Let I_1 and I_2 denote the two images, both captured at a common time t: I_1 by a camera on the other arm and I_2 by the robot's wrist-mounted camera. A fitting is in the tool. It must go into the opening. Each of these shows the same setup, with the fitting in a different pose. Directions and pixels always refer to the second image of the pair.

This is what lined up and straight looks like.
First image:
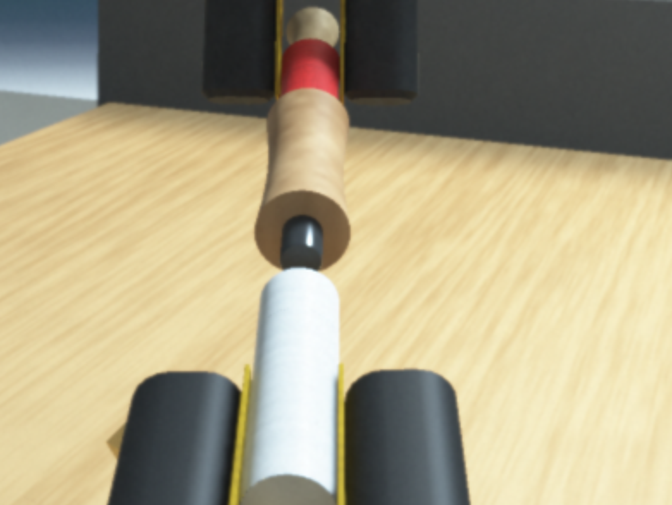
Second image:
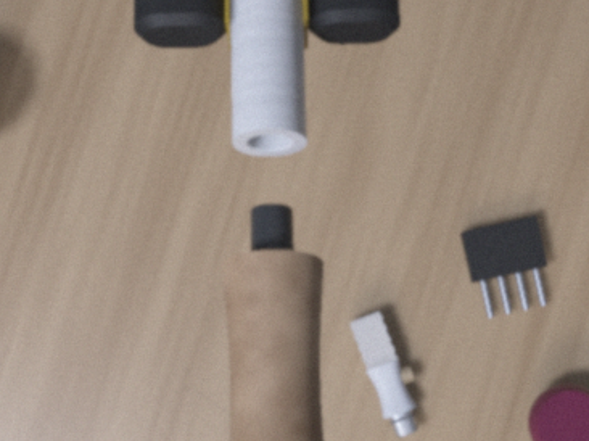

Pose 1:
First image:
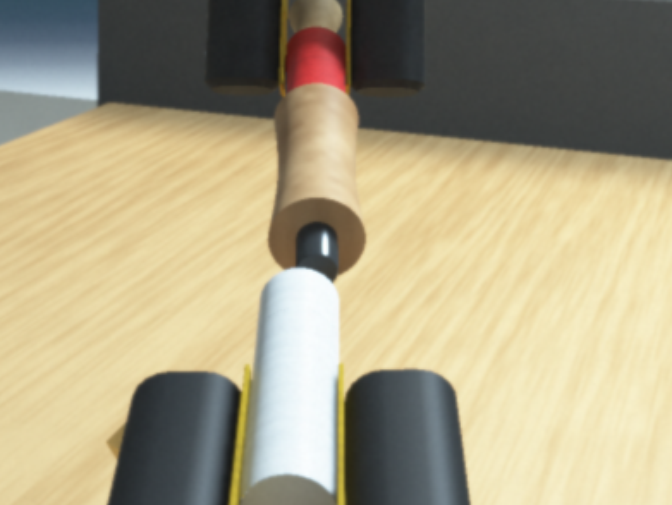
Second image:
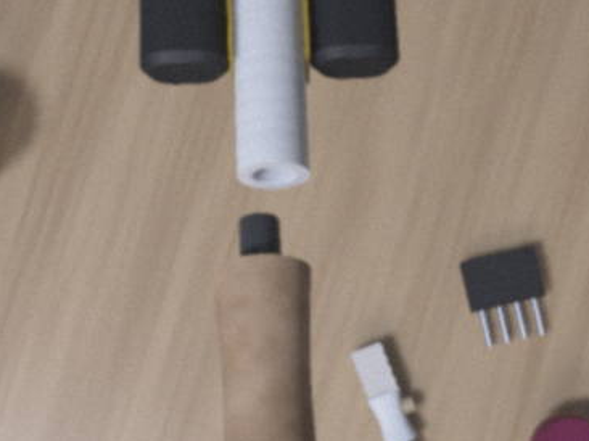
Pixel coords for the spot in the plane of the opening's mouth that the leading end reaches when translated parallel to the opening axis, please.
(257, 175)
